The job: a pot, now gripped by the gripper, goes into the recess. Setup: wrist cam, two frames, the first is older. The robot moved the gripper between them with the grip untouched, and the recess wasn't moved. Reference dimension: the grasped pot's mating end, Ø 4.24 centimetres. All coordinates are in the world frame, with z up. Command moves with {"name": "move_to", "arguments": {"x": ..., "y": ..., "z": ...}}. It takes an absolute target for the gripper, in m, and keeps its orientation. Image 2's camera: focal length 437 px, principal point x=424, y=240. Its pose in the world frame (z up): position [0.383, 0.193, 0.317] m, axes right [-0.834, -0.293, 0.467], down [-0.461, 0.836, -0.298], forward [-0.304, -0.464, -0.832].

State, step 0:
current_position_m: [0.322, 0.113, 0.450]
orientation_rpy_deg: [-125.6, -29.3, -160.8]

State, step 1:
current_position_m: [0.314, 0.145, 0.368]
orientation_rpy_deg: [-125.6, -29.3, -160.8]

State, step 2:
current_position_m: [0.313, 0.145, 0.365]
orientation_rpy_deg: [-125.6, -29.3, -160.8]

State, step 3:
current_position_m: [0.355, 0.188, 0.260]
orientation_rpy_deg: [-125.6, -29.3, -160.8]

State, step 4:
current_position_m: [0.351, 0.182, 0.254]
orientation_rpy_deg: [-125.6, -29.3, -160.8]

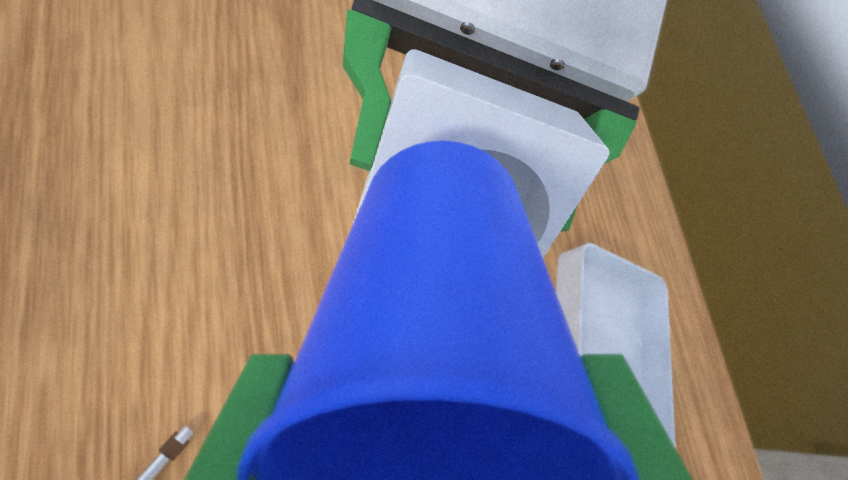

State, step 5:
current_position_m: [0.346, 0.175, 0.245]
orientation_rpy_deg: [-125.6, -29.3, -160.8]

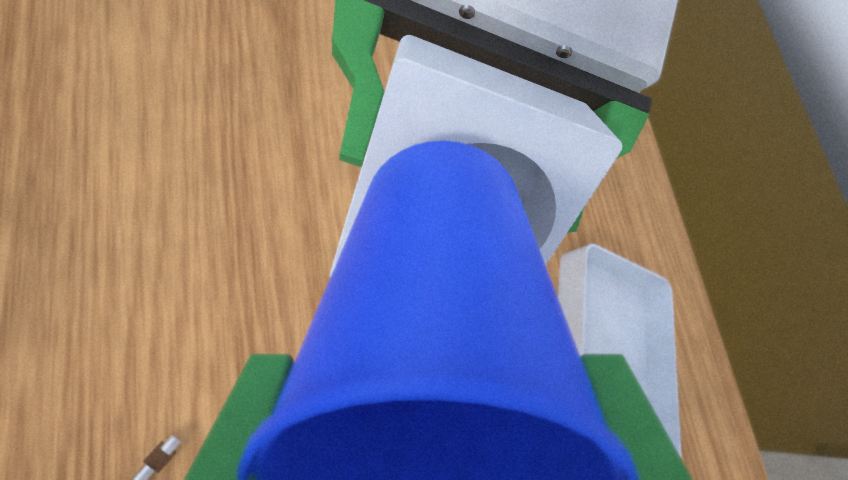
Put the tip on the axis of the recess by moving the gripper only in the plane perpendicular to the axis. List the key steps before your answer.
Now at [0.346, 0.175, 0.245]
Move by [-0.014, 0.001, -0.002]
x: 0.346 - 0.014 = 0.332
y: 0.175 + 0.001 = 0.176
z: 0.245 - 0.002 = 0.243
=> {"name": "move_to", "arguments": {"x": 0.332, "y": 0.176, "z": 0.243}}
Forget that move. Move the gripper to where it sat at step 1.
{"name": "move_to", "arguments": {"x": 0.314, "y": 0.145, "z": 0.368}}
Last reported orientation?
[-125.6, -29.3, -160.8]
